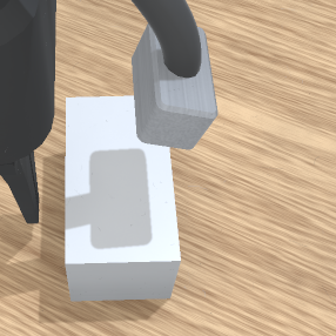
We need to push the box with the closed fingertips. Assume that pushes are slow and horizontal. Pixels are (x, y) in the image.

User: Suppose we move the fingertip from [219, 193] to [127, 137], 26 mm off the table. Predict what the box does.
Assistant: It slides, and turns counterclockwise by about 25° (seen from above).
